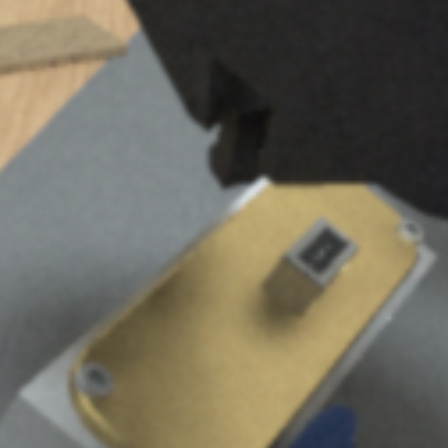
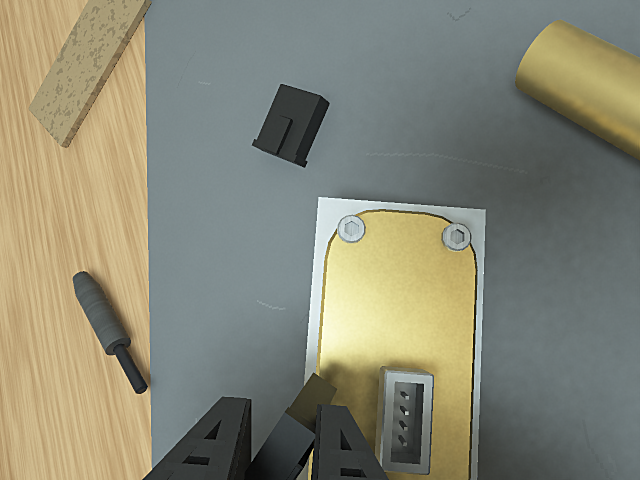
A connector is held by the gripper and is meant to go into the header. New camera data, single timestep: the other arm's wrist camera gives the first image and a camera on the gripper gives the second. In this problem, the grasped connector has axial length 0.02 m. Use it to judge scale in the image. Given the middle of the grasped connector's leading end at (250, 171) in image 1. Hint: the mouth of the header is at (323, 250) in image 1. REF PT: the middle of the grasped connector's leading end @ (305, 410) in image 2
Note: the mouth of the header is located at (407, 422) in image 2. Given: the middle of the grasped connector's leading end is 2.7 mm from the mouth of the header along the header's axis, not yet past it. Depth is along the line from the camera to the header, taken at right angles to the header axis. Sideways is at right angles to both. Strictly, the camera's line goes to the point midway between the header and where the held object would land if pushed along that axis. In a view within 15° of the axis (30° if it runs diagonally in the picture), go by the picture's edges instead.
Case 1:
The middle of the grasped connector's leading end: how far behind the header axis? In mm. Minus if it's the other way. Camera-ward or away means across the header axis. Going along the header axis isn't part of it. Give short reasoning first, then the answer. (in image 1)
Image 1: leading end at (250, 171), header at (323, 250)
Image 2: leading end at (305, 410), header at (407, 422)
Let g be the gap along the axis, d the offset away from image 1's camera, and s the offset to the right in image 1
s ≈ -20.0 mm
In image 1 it looks 3.6 mm out along the axis: 0.84 g + 0.54 d + 0.02 s = 3.6
In image 2 it looks -13.9 mm out along the axis: 0.25 g - 0.76 d + 0.6 s = -13.9
Solving: g = 2.6 mm, d = 3.4 mm
Answer: 3.4
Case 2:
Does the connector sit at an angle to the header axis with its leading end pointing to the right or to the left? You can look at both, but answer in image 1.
Right
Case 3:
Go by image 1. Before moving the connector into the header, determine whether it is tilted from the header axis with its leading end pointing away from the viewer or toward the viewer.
Away
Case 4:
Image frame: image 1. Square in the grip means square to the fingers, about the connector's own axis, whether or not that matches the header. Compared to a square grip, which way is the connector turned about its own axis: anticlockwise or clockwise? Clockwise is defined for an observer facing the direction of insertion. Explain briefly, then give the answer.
Across its leading end, its midline runs from (216, 181) to (283, 161)
Square in the fingers, that would run from (228, 193) to (270, 150)
So it's rolled about 28° clockwise
Answer: Clockwise
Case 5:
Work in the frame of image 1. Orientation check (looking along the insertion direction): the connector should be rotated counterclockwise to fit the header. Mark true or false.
True
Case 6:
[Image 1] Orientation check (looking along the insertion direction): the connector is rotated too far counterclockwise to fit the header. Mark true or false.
False
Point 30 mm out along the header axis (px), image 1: (410, 135)
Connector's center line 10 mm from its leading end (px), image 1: (259, 133)
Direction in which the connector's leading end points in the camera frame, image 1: [-0.15, 0.60, 0.79]
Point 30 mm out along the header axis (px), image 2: (444, 466)
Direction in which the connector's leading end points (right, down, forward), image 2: [0.22, -0.11, 0.97]
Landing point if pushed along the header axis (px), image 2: (305, 407)
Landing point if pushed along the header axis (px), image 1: (243, 181)
